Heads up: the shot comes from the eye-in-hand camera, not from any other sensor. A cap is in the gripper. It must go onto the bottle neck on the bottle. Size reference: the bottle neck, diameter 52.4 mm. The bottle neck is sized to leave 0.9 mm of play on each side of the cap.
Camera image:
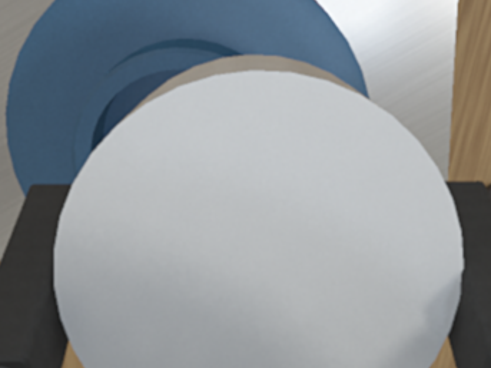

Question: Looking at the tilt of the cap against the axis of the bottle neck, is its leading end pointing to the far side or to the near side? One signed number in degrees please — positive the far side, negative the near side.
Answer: 6.3

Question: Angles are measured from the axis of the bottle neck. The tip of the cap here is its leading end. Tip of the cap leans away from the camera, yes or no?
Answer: Yes

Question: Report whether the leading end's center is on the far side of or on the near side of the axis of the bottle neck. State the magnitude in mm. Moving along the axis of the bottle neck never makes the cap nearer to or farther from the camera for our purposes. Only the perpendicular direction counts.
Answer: Near side, 4 mm

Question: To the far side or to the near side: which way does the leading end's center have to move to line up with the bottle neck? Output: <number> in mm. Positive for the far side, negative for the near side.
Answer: 4
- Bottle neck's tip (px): x=182, y=159
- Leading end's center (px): x=255, y=210
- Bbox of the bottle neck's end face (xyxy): [74, 53, 289, 256]
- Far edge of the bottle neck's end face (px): x=168, y=255
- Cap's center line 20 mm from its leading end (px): x=258, y=247
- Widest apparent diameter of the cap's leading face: 308 px
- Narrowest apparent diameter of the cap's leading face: 295 px
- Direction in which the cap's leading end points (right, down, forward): [-0.04, -0.19, 0.98]
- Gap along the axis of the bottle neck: 33 mm
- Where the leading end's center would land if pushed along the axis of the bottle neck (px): x=256, y=154
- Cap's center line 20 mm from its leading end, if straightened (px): x=255, y=260
